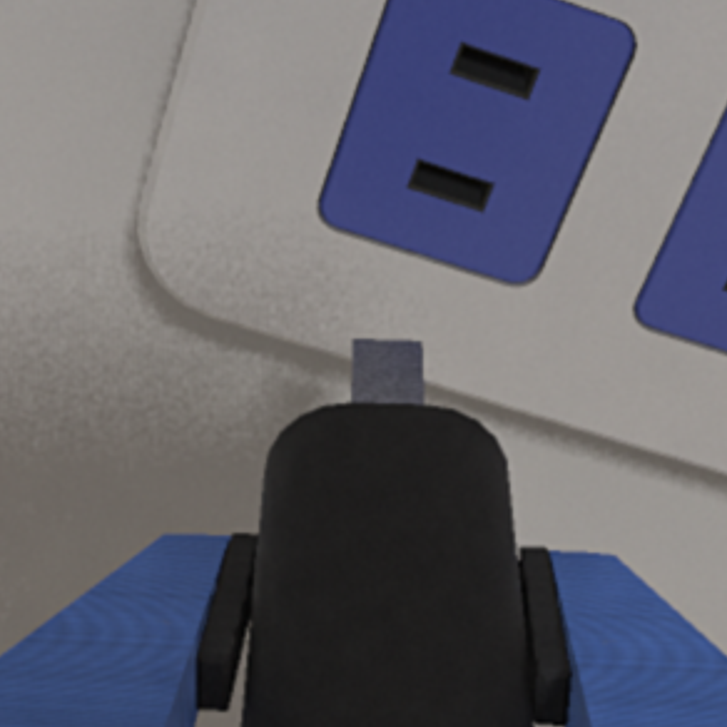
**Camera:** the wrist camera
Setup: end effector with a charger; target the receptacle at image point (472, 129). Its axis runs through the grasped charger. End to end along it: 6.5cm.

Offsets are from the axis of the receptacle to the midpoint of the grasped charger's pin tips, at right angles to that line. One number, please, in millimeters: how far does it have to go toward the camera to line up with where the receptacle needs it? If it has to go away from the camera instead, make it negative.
+16.3 mm
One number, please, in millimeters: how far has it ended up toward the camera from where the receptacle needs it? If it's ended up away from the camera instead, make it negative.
-16.3 mm
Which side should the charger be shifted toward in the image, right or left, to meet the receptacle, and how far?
Right, 7.8 mm
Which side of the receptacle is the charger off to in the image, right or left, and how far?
Left, 7.8 mm
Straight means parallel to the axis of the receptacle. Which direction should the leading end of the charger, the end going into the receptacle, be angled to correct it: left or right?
right
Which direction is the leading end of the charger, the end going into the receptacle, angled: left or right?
left
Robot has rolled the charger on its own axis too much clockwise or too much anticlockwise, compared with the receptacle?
anticlockwise
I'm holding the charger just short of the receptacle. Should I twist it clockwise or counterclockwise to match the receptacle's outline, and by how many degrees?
Clockwise, 16 degrees.
